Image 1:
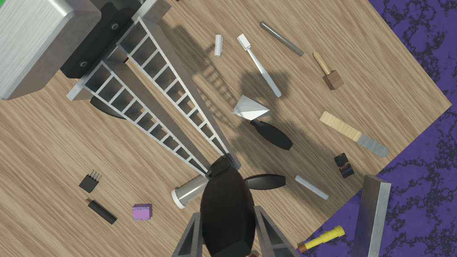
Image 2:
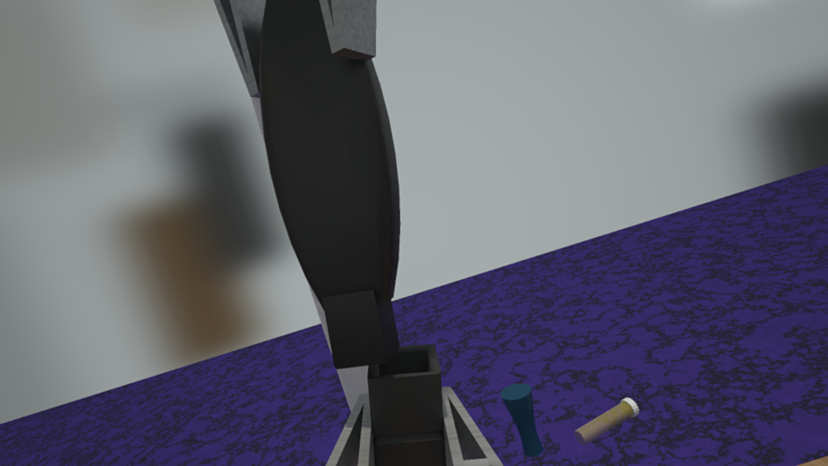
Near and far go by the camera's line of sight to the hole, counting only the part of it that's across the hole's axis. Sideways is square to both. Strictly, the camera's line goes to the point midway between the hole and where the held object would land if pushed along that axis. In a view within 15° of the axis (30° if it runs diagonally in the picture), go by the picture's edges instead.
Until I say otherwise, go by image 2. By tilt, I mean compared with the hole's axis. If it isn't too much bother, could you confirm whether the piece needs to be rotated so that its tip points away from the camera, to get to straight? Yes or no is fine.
Yes
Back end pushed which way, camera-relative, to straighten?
Toward the camera.
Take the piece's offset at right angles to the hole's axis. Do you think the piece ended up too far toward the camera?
Yes
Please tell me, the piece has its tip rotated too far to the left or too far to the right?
Too far to the right.
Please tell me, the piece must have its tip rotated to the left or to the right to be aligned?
To the left.
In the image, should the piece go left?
No
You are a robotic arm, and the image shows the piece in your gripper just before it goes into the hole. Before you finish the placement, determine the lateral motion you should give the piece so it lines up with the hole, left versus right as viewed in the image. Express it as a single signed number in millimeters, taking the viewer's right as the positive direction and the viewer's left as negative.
+7.3 mm
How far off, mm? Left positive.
7.3 mm
